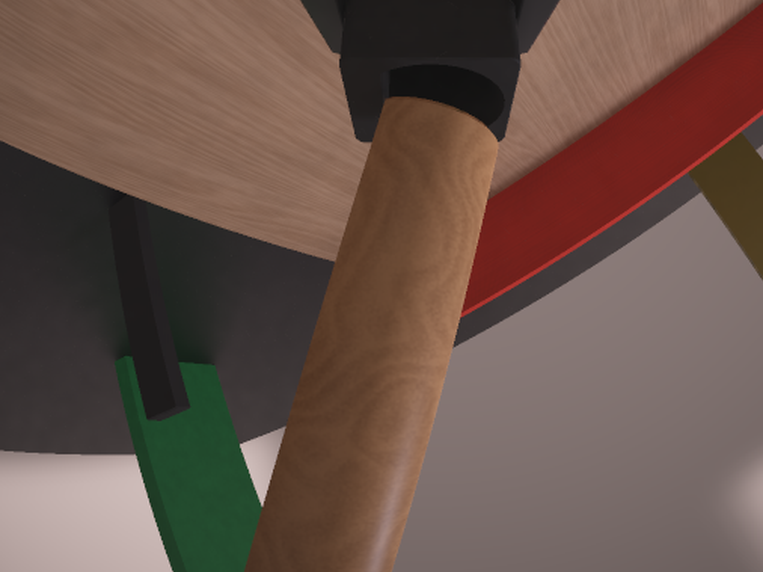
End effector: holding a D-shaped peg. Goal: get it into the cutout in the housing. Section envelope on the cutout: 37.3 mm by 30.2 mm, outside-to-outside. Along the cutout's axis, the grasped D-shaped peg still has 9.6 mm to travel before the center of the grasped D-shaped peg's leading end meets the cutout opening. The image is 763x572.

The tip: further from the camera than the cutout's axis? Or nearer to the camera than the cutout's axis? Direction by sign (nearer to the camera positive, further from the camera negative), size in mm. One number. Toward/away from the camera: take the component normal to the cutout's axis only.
6.0
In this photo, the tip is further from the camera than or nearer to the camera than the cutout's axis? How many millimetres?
Nearer, 6.0 mm
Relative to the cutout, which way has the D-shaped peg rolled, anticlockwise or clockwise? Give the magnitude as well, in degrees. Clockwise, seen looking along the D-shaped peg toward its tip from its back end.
0°
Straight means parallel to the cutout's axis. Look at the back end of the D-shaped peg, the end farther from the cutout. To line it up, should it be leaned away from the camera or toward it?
Toward it
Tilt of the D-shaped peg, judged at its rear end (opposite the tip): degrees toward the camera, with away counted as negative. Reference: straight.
-5°
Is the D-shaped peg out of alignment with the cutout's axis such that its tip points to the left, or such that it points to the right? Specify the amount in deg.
Right, 14°
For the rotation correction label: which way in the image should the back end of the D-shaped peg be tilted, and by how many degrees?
Right, 14°
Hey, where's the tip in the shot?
(429, 129)
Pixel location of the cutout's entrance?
(430, 106)
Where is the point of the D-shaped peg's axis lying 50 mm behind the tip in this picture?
(371, 341)
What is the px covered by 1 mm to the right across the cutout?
4.0
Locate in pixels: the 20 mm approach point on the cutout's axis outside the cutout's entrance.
(430, 180)
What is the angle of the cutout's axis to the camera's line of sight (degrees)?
60°
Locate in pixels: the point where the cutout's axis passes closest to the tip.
(430, 140)
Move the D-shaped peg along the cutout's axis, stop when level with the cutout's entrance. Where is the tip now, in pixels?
(429, 93)
